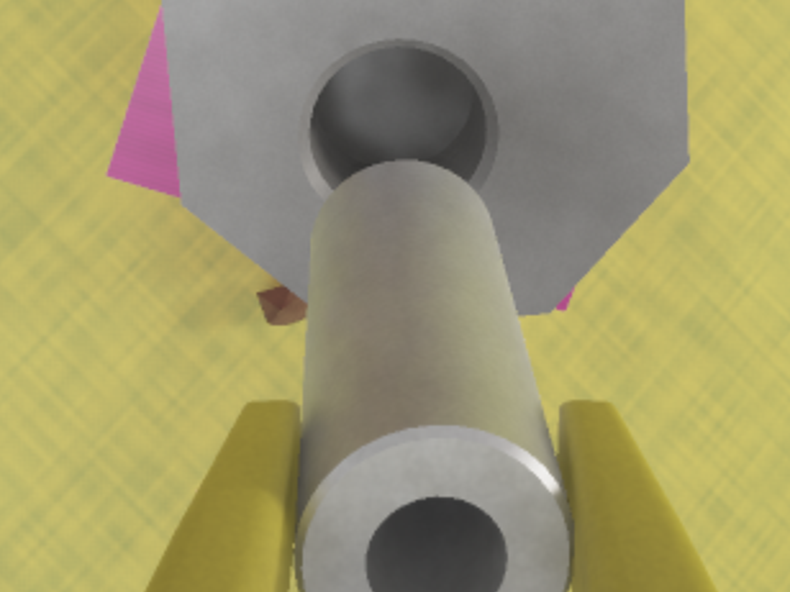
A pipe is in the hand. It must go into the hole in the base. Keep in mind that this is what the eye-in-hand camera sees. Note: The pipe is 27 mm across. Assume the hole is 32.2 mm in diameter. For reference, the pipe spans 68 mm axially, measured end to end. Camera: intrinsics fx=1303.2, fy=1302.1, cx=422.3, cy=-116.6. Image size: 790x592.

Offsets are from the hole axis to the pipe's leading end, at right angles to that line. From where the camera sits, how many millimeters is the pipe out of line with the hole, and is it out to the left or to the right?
1.3 mm, to the left
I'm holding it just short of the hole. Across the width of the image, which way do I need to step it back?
To the right.
